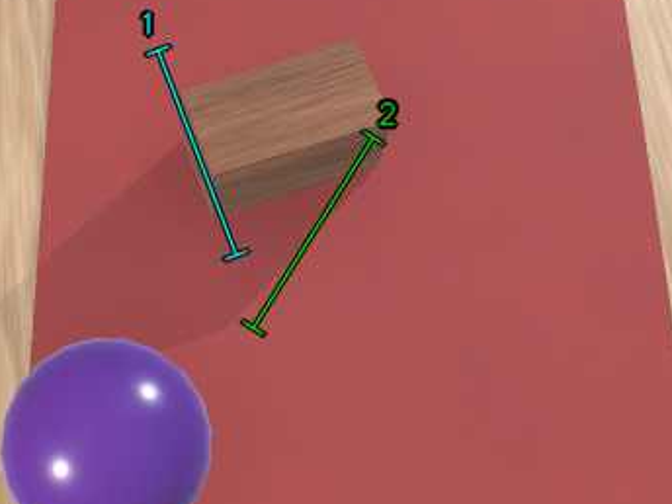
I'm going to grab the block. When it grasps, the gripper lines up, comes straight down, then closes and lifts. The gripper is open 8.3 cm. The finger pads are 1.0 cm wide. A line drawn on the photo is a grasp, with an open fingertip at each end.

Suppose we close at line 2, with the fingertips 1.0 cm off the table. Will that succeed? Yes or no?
No
